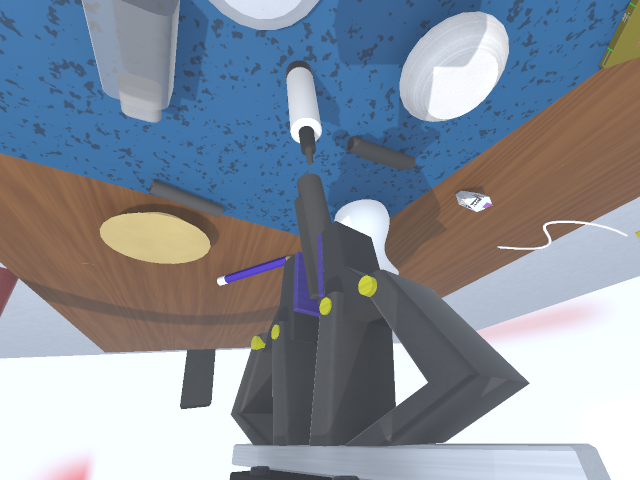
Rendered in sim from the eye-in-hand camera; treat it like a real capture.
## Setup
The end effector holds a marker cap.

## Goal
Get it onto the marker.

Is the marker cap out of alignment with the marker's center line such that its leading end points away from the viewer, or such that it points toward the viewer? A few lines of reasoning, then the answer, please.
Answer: If it were straight, the marker cap would be seen about 47° from end-on
It's seen about 45° from end-on
Its rear end leans 47 - 45 = 2° toward the viewer, so its leading end points away from the viewer
Answer: Away
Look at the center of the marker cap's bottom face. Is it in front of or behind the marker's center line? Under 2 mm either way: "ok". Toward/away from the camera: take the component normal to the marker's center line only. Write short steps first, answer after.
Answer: Leading end at [309, 182], marker at [310, 163]
Gap along the axis ≈ 6.7 mm
Pushed straight on, it lands at [307, 171]
Its miss has a component of 7.8 px away from the viewer
Scale that way ≈ 1.65 px/mm
Offset = 7.8 / 1.65 = 4.7 mm
Answer: Behind
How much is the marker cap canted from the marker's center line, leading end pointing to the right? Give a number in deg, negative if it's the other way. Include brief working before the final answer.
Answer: Leading end at [309, 182]
20 mm back along its center line: [316, 217]
If it were straight, that would be at [313, 219]
The difference has a component of 3.3 px to the right
At about 2.48 px/mm, that's 3.3 / 2.48 = 1.3 mm
Its rear end leans asin(1.3 / 20) = 4° that way, so its leading end points to the left
Answer: -4
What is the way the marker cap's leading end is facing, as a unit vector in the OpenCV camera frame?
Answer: [-0.17, -0.82, 0.55]
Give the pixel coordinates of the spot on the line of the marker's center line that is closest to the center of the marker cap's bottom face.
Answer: [311, 174]
